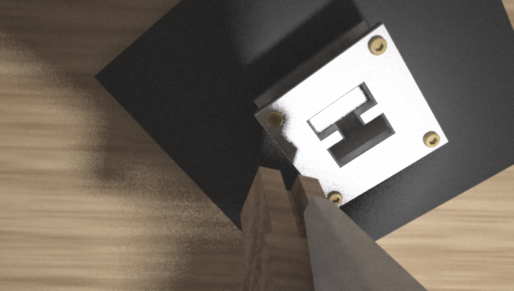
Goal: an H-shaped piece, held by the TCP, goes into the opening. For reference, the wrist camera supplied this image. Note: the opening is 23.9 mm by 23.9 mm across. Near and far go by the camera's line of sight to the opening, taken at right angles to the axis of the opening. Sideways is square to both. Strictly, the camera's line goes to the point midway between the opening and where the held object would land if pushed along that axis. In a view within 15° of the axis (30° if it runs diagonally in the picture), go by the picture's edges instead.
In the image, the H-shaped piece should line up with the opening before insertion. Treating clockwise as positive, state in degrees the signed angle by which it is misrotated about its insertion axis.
-35°

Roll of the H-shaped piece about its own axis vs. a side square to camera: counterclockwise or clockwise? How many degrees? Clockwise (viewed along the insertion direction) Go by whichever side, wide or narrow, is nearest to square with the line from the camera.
Clockwise, 32 degrees

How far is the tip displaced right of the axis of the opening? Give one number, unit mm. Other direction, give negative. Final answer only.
-35.1

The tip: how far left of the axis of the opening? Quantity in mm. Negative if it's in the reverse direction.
+35.1

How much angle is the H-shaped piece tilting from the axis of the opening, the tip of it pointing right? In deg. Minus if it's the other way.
-2

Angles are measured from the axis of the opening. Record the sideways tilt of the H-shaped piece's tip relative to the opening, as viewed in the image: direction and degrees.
Left, 2°

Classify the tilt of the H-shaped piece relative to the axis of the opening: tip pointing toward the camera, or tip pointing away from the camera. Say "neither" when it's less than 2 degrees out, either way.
Toward

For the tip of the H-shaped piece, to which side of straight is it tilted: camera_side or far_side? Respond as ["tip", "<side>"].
["tip", "camera_side"]

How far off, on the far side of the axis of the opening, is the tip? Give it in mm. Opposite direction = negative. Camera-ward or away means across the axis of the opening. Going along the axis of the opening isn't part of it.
+8.0

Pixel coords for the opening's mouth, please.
(351, 127)

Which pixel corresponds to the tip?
(278, 196)

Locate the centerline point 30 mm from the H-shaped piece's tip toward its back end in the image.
(296, 263)

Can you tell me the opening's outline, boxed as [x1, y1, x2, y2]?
[308, 88, 393, 162]

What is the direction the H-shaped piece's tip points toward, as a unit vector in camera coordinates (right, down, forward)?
[-0.12, -0.51, 0.85]

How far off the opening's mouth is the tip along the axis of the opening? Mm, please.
14.9 mm

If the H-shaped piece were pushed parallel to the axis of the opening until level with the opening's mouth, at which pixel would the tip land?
(275, 177)
